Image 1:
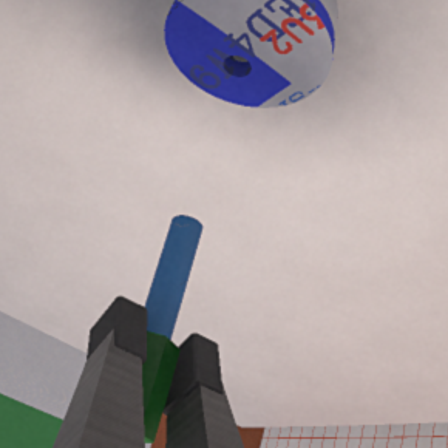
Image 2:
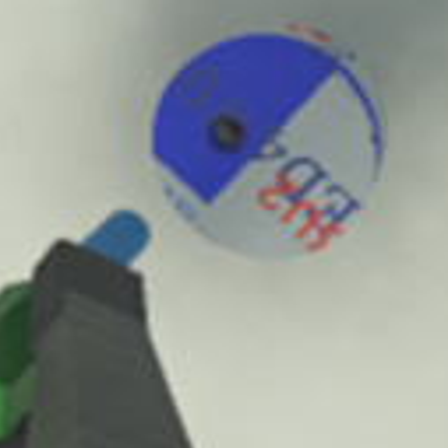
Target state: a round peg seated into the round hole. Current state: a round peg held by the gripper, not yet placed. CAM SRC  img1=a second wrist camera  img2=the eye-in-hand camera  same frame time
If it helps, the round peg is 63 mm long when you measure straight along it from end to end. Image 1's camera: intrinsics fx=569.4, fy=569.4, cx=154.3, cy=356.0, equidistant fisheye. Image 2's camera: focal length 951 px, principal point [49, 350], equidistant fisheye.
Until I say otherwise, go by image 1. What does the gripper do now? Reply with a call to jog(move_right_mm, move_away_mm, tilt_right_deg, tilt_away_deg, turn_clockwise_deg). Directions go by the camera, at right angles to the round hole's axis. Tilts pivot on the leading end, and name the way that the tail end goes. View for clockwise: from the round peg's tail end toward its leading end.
jog(0.4, 0.2, 0, 0, 0)
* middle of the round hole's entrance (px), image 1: [237, 66]
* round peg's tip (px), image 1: [187, 224]
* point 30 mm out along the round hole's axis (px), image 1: [219, 124]
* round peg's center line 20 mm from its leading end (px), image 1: [169, 284]
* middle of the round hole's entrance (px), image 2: [225, 135]
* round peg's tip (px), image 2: [127, 232]
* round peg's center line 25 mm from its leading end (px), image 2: [74, 285]
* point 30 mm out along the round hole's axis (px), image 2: [190, 169]
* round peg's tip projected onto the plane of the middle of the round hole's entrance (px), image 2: [226, 134]
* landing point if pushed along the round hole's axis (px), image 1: [236, 65]
